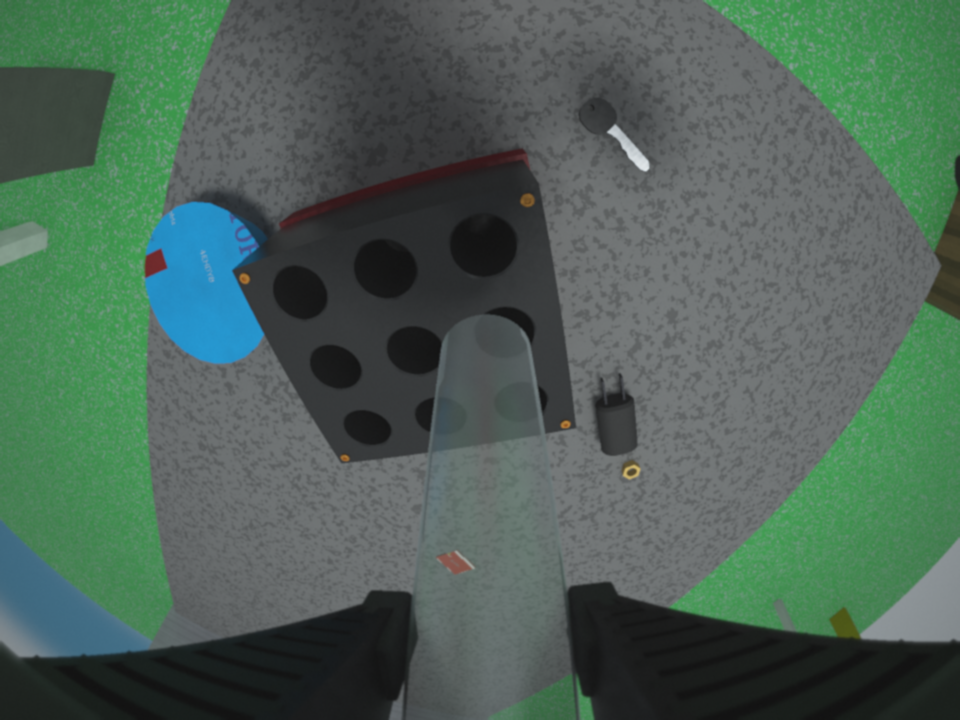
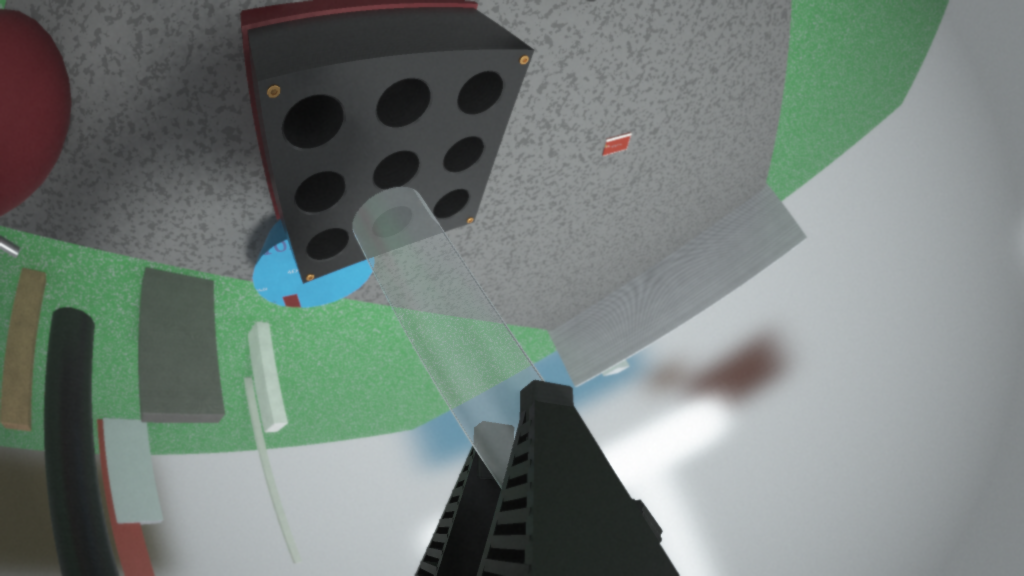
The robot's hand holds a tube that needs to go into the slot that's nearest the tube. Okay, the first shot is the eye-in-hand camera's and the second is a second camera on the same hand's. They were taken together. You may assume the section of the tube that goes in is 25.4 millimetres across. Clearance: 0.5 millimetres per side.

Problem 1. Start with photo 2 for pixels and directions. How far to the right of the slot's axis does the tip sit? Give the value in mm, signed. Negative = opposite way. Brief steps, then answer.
Tip at (386, 213), slot at (314, 123)
Gap along the axis ≈ 57.3 mm
Pushed straight in, it lands at (337, 122)
Its miss has a component of 21.1 px right
Scale that way ≈ 2.41 px/mm
Offset = 21.1 / 2.41 = 8.8 mm
=> 8.8

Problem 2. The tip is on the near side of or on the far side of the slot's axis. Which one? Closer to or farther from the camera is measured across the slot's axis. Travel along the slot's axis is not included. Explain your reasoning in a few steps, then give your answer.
Photo 2: tip at (386, 213), slot at (314, 123)
Photo 1: tip at (485, 351), slot at (483, 247)
Let g be the gap along the axis, d the offset away from photo 2's camera, and s the offset to the right in photo 2
s ≈ 8.8 mm
In photo 2 it looks 37.3 mm out along the axis: 0.58 g + 0.81 d - 0.04 s = 37.3
In photo 1 it looks 0.0 mm across the axis (right is positive): -0.86 d + 0.5 s = 0.0
Solving: g = 57.8 mm, d = 5.1 mm
=> Far side

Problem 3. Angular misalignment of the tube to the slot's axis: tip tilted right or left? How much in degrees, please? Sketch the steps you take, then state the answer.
Tip at (386, 213)
50 mm back along its center line: (462, 340)
If it were straight, that would be at (462, 340)
The difference has a component of 0.0 px left
At about 3.6 px/mm, that's 0.0 / 3.6 = 0.0 mm
Its back end leans asin(0.0 / 50) = 0° that way
=> 0°
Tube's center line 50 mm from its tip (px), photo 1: (488, 496)
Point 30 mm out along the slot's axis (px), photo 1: (484, 279)
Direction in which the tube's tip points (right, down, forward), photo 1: [0.01, -0.57, 0.82]
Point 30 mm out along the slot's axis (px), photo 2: (333, 166)
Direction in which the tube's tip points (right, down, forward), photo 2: [-0.54, -0.78, 0.31]
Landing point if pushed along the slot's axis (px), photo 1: (484, 270)
